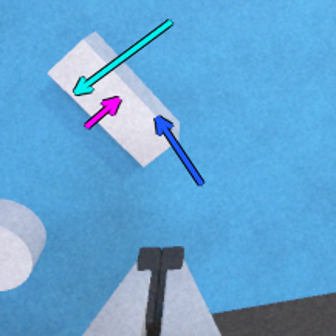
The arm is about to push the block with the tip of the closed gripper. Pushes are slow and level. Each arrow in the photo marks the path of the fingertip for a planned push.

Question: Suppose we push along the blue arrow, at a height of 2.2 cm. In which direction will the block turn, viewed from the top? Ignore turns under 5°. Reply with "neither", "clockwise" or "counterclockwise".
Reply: counterclockwise
